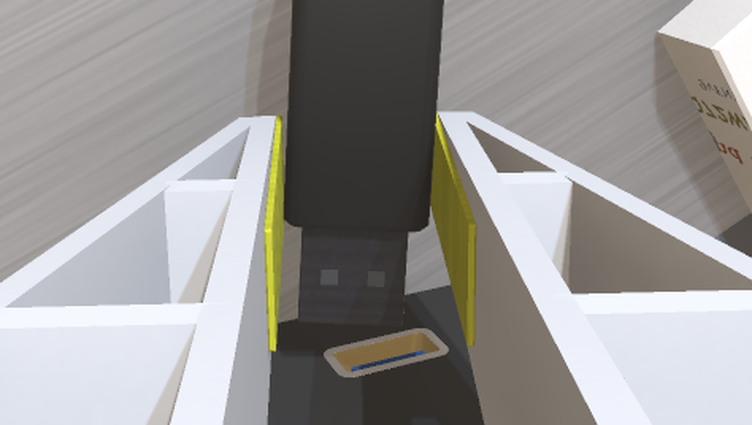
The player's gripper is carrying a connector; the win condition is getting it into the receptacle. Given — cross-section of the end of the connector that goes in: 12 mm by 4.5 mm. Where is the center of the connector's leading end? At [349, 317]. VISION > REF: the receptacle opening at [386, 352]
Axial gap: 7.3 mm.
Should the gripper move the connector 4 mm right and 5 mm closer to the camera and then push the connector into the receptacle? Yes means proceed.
No. That move goes the wrong way. Swing the connector's rear end 4° left and 5° closer to the camera, pivoting on its tip. Turn it 22° counterclockwise, as seen from its rear end. Shift the connector 4 mm right and 5 mm farther from the camera. Then push it straight in.
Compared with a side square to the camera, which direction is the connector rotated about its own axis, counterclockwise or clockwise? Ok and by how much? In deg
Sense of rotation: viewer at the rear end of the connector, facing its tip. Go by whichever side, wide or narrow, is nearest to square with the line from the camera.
counterclockwise, 3°
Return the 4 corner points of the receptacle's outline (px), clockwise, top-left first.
[331, 353], [422, 332], [441, 350], [347, 373]
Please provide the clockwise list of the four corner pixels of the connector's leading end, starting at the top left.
[298, 307], [399, 311], [402, 327], [297, 323]
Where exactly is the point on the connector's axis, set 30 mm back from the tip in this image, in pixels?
[363, 63]
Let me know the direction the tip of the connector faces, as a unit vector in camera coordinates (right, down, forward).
[-0.05, 0.98, 0.17]
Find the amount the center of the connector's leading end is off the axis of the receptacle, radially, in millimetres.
6 mm
